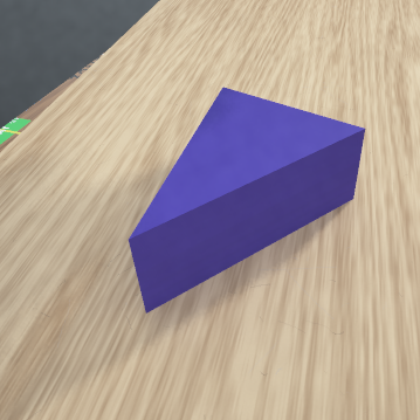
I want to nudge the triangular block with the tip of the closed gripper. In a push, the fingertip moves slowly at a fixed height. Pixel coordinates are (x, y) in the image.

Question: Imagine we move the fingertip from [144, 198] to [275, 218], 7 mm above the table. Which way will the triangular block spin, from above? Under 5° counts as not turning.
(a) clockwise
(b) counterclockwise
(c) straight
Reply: b
